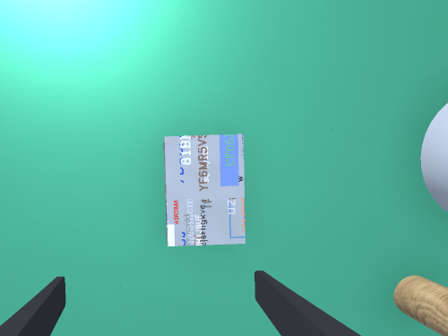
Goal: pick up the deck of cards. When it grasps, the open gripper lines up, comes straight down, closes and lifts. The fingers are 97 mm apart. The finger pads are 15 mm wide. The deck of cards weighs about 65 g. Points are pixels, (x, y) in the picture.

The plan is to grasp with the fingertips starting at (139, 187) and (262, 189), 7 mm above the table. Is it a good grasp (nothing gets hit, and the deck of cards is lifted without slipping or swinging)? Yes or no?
Yes
